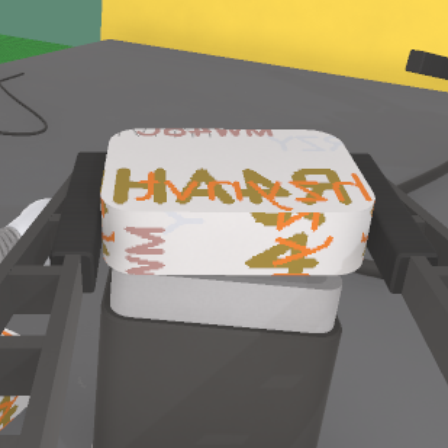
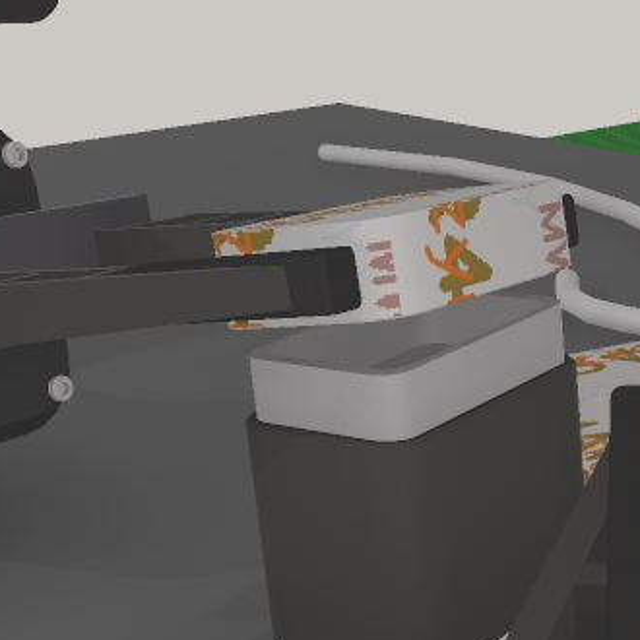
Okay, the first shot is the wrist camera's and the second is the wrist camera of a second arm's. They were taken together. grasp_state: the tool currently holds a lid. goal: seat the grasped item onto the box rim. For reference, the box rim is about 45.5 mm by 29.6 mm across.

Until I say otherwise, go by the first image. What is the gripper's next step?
Swing the lid's top 3° right and 8° away from the camera, pivoting on its leading end. Turn it 2° clockwise, as seen from its top. Then guide it straight on.
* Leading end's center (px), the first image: (227, 223)
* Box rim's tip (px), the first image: (224, 244)
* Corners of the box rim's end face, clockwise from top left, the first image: (124, 206), (315, 223), (347, 292), (110, 270)
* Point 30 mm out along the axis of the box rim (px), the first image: (242, 108)
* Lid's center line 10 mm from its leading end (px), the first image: (230, 182)
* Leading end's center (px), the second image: (407, 295)
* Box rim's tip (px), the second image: (410, 326)
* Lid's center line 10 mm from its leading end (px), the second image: (397, 230)
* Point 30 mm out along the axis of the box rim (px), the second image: (392, 132)
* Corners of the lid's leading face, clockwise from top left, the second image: (208, 331), (415, 275), (587, 262), (397, 321)
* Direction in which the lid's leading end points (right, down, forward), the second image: [0.13, 0.98, 0.18]
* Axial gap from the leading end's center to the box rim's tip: 4.9 mm
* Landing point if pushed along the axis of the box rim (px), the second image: (410, 326)
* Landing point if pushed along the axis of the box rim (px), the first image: (224, 244)
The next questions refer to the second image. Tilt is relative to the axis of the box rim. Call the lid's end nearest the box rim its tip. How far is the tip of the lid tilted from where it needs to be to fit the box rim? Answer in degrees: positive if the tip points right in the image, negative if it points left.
+3°
